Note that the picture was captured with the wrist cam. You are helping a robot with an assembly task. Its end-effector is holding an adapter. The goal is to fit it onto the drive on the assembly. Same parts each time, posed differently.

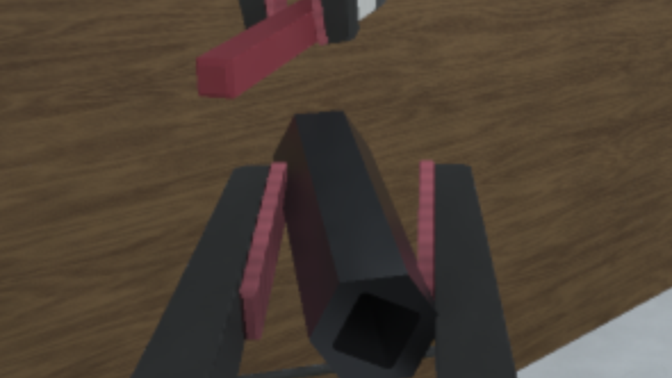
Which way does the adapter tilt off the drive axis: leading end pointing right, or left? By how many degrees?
left, 26 degrees
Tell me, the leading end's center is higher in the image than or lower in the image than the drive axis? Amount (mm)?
lower, 4 mm
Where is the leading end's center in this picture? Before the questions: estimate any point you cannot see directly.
(321, 150)
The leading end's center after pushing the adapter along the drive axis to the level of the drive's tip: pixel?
(358, 115)
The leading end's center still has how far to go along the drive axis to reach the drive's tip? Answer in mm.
16 mm

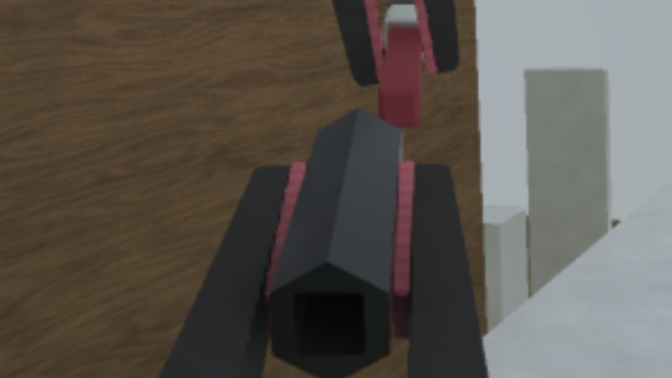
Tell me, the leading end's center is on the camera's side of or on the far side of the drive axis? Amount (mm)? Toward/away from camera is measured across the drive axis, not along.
far side, 2 mm
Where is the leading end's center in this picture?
(360, 152)
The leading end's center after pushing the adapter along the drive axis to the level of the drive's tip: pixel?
(367, 117)
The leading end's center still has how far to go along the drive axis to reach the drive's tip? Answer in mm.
Can't tell exactly from nearly end-on: roughly 6 to 25 mm. A side view would help.

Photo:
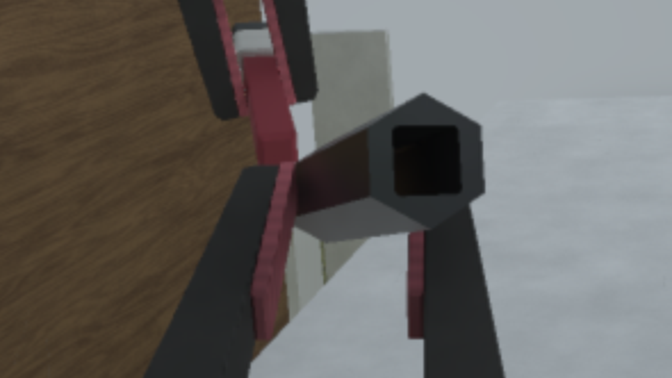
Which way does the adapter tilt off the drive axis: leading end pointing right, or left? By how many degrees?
left, 11 degrees
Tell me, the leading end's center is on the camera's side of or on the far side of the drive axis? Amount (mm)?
camera's side, 1 mm
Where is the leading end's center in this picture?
(323, 194)
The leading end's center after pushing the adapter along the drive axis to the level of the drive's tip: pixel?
(305, 136)
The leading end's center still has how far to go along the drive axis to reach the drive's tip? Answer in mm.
26 mm

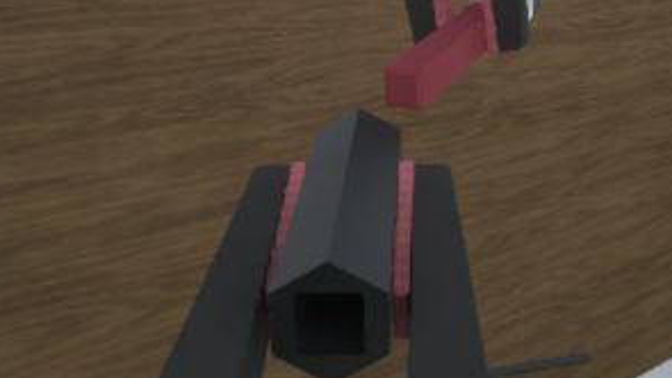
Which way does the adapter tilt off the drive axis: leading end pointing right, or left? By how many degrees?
left, 17 degrees
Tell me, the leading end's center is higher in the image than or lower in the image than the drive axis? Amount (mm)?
lower, 4 mm
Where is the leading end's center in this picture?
(360, 152)
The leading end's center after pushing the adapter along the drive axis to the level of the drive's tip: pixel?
(404, 113)
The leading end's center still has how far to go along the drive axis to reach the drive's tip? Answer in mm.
19 mm

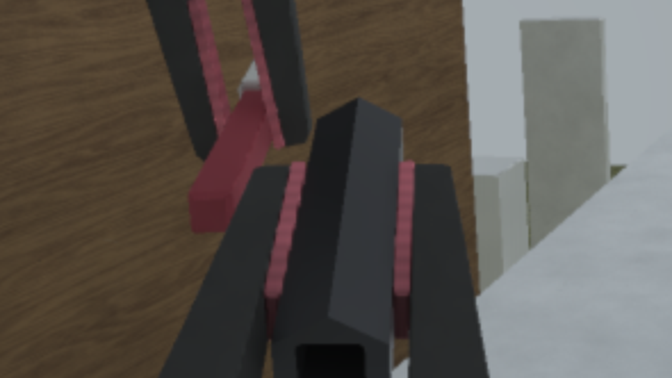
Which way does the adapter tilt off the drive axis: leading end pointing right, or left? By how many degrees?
left, 3 degrees
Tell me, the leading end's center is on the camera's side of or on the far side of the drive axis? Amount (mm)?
camera's side, 18 mm
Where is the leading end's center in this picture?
(360, 139)
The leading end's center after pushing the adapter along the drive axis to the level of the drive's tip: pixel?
(361, 136)
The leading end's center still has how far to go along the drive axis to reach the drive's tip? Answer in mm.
1 mm

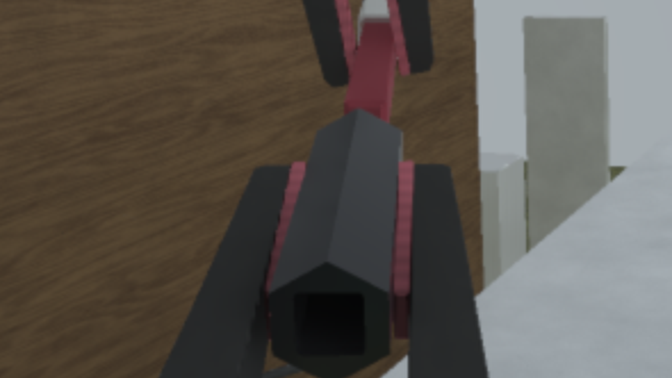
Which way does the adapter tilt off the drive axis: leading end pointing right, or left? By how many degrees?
0 degrees
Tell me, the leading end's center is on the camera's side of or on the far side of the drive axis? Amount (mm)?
0 mm
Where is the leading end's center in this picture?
(360, 152)
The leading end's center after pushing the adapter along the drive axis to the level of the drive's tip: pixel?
(365, 122)
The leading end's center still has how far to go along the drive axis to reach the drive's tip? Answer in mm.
13 mm

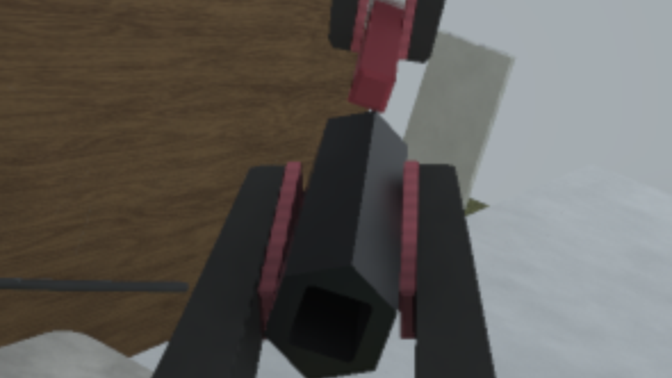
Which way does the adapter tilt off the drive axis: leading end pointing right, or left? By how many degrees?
0 degrees
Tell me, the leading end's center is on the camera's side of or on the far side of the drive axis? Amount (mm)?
0 mm
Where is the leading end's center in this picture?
(360, 152)
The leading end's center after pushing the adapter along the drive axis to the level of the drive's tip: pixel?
(371, 92)
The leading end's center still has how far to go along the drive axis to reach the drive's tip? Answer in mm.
28 mm

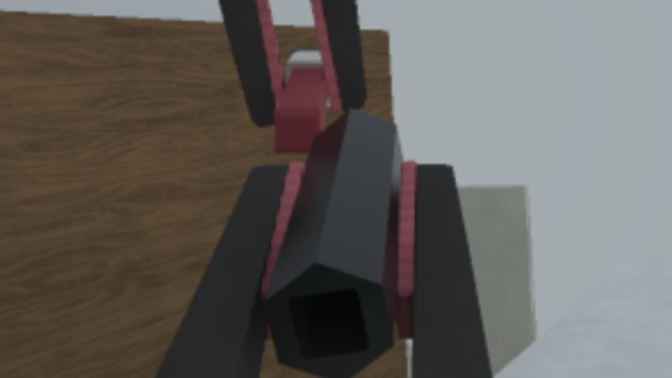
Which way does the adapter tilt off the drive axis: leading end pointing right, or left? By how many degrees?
right, 4 degrees
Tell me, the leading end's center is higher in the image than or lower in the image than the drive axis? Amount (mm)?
lower, 3 mm
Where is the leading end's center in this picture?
(359, 152)
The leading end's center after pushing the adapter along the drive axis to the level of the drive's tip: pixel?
(359, 151)
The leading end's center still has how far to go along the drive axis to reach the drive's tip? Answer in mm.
Can't tell exactly from nearly end-on: roughly 0 to 7 mm. A side view would help.
